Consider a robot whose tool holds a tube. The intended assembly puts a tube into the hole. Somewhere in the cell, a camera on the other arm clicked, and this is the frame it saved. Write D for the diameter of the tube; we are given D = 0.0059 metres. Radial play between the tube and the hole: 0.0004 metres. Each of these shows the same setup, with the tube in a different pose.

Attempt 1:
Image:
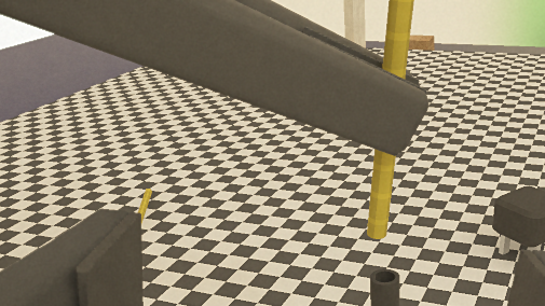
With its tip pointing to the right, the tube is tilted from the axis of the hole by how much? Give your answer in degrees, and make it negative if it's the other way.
-6
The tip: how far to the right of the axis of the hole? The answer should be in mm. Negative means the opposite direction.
-2.3

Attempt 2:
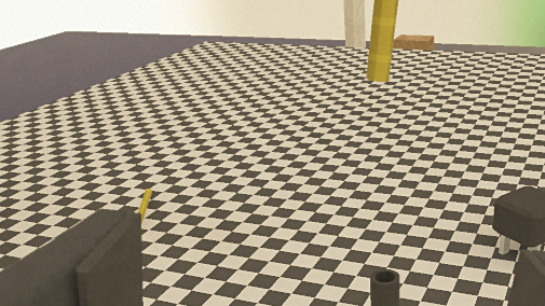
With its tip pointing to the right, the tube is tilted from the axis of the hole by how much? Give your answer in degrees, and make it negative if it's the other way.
-7
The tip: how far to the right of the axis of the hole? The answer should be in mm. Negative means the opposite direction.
-1.4

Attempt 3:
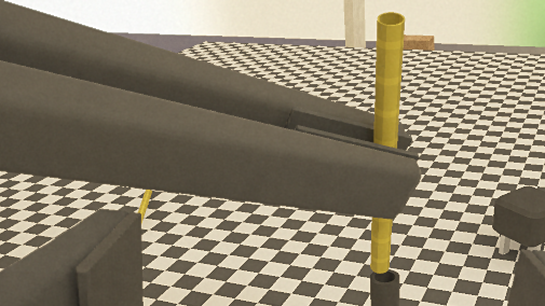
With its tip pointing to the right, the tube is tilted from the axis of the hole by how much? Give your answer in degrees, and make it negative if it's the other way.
-2
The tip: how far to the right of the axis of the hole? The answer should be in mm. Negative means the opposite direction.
-1.5

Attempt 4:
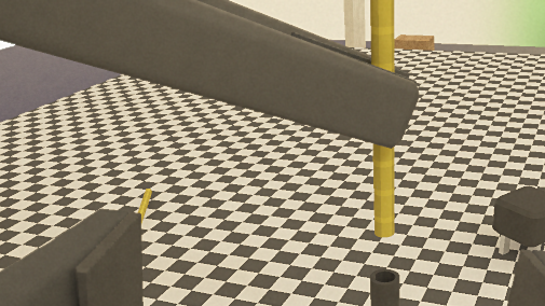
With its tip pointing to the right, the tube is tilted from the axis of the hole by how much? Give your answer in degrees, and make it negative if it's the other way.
0
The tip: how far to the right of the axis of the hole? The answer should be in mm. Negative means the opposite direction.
0.0

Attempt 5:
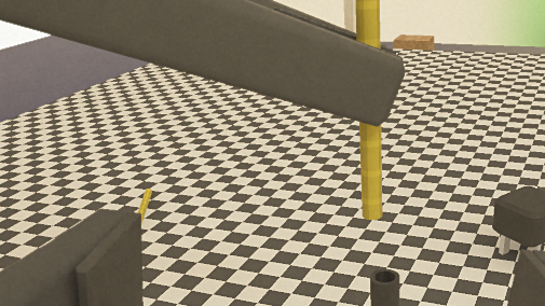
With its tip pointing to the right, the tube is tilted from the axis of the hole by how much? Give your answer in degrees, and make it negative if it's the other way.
0
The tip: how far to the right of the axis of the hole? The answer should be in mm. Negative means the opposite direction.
-3.5

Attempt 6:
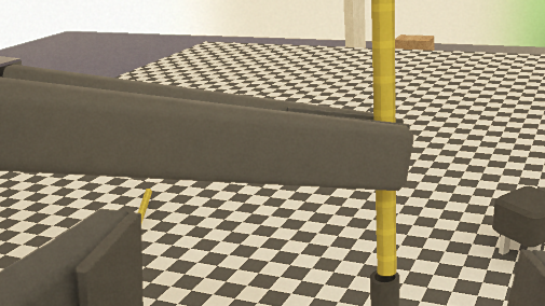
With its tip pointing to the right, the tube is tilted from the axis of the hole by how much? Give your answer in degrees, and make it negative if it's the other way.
0
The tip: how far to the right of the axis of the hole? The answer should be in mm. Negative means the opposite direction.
0.6

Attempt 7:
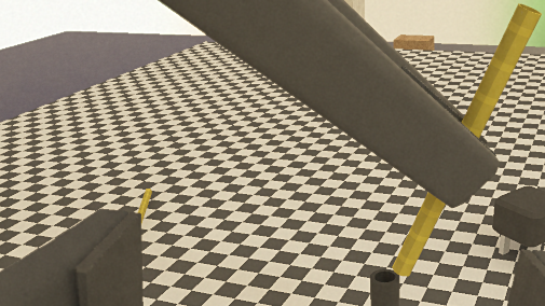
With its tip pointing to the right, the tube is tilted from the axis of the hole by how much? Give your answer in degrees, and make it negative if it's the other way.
-21
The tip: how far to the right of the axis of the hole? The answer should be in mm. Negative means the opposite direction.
5.1

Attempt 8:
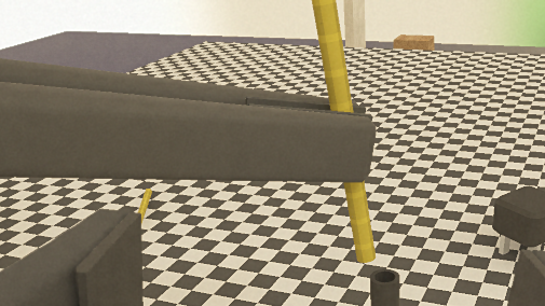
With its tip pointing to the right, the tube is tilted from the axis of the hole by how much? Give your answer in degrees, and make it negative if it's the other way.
7
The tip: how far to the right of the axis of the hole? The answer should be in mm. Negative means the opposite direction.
-5.6
